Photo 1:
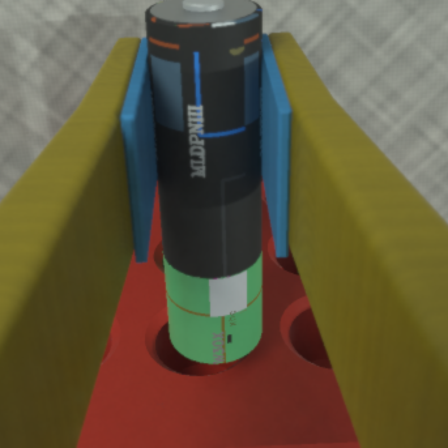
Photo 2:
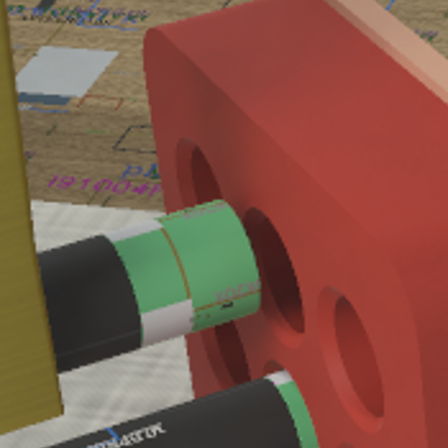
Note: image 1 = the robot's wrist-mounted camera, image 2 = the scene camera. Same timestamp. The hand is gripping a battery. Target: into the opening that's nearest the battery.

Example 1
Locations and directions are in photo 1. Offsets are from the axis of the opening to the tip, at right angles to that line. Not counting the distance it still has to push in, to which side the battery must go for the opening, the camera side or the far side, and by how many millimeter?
To the far side, 4 mm.
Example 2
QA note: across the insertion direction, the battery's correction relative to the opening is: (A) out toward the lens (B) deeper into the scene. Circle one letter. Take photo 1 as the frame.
B
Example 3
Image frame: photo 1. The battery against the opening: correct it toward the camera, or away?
away
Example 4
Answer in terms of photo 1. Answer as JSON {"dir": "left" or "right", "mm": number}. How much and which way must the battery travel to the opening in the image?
{"dir": "left", "mm": 3}
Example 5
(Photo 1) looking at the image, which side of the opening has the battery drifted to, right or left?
right
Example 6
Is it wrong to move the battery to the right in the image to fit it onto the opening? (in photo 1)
Yes
